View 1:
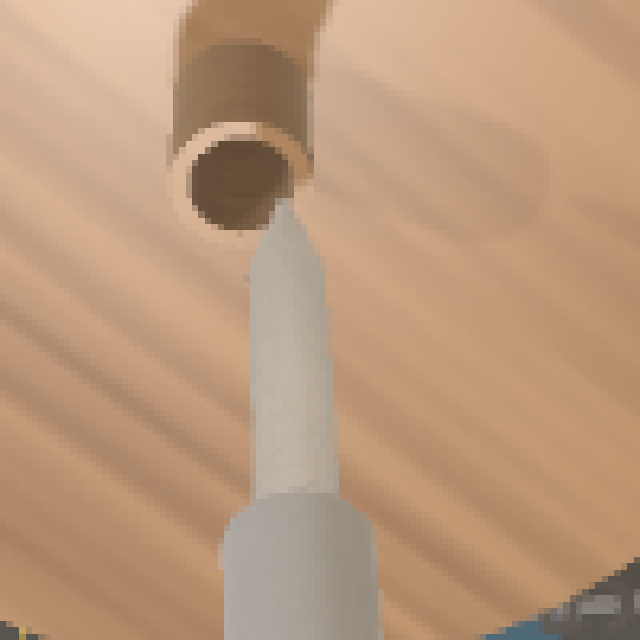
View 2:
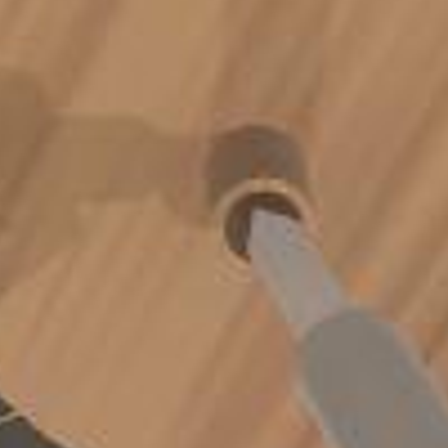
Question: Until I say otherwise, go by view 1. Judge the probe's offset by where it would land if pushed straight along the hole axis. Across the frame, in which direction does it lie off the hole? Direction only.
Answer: right

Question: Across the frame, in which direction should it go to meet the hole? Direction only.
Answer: left

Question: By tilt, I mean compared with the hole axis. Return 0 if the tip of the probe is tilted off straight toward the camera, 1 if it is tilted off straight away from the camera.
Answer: 0
